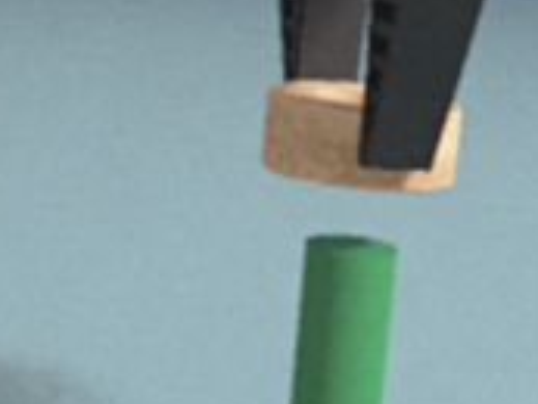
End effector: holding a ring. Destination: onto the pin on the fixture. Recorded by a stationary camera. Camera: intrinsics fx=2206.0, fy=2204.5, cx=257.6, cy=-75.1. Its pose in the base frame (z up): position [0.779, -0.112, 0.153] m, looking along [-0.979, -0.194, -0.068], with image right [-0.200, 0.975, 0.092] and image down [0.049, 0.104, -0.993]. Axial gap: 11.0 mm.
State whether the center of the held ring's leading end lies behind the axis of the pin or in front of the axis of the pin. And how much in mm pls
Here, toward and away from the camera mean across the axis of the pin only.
Unclear from this view: somewhere between 6.0 mm in front and 4.0 mm behind. A closer look or another angle would help.
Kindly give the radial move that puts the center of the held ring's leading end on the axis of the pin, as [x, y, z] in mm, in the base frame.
[0.8, 0.5, 0.0]
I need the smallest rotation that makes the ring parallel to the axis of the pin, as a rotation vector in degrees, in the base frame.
[0, 0, 0]
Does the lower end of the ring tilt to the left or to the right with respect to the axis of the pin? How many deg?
0°
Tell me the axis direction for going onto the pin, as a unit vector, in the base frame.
[0.00, 0.00, -1.00]
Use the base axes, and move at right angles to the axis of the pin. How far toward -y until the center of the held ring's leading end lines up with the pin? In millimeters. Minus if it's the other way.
-0.5
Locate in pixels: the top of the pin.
[351, 245]
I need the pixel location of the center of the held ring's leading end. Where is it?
[356, 172]
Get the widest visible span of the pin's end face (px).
94
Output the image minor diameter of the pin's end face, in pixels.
20
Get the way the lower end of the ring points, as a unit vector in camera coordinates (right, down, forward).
[-0.09, 0.99, 0.07]
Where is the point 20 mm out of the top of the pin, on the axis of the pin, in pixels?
[364, 114]
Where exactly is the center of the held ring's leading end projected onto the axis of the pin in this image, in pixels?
[358, 173]
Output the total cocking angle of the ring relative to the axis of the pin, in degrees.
0
